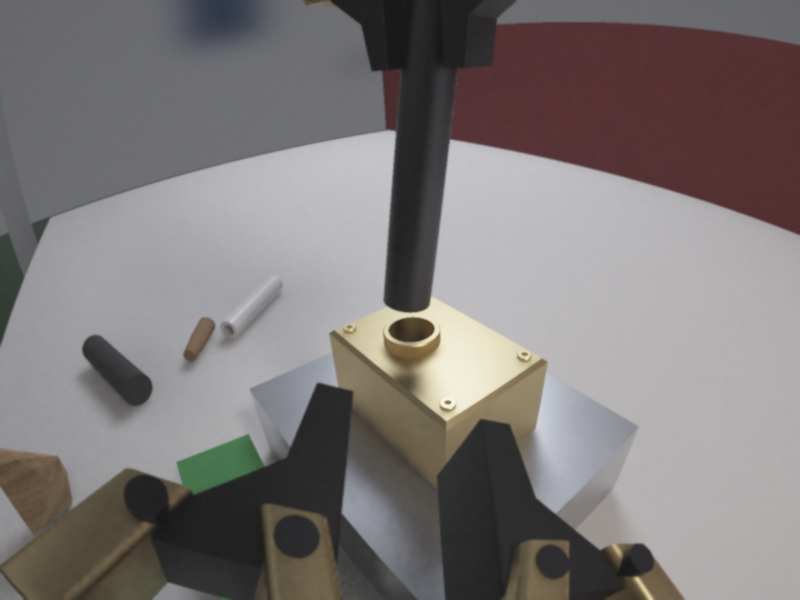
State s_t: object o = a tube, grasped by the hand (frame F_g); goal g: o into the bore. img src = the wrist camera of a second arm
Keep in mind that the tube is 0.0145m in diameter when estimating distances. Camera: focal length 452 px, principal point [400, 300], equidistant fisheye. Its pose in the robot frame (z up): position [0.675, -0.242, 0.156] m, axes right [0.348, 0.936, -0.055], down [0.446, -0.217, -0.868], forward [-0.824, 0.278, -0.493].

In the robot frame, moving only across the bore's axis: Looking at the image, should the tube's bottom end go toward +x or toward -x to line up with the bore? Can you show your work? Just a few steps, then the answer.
Move to the right ≈ 1.0 mm, along [0.34, 0.94, 0.00]
Move away from the viewer ≈ 1.7 mm, along [-0.94, 0.34, 0.00]
x: 1.0 × 0.34 + 1.7 × -0.94 = -1.3 mm
So: -x
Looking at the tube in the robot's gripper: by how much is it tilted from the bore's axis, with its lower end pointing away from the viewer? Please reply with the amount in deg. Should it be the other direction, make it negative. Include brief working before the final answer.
Lower end at [406, 301]
50 mm back along its center line: [423, 134]
If it were straight, that would be at [397, 134]
The difference has a component of 0.3 px away from the viewer
At about 0.57 px/mm, that's 0.3 / 0.57 = 0.5 mm
Its top leans asin(0.5 / 50) = 1° that way, so its lower end points toward the viewer
So: -1
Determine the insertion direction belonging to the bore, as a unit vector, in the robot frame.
[0.00, 0.00, -1.00]
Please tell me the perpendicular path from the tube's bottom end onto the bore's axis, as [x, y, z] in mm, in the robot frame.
[-1.2, 1.6, 0.0]
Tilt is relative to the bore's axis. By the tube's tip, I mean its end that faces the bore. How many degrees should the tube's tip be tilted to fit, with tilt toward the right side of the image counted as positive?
8°
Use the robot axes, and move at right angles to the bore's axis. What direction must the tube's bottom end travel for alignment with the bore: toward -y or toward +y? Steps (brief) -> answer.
Move to the right ≈ 1.0 mm, along [0.34, 0.94, 0.00]
Move away from the viewer ≈ 1.7 mm, along [-0.94, 0.34, 0.00]
y: 1.0 × 0.94 + 1.7 × 0.34 = 1.5 mm
So: +y
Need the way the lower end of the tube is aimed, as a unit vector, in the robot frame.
[-0.04, -0.13, -0.99]
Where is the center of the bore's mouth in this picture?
[411, 329]
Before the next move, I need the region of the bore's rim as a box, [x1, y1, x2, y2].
[388, 316, 435, 342]
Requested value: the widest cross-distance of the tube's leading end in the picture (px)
47 px
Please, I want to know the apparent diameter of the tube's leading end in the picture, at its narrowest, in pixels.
23 px
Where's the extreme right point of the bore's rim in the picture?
[435, 327]
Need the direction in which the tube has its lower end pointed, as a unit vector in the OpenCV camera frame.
[-0.08, 0.87, 0.48]
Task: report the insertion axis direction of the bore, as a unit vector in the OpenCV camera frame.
[0.05, 0.87, 0.49]
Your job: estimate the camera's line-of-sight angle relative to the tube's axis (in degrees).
61°
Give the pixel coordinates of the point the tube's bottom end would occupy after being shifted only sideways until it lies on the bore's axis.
[410, 298]
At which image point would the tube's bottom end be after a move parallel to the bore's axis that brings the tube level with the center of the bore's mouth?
[408, 332]
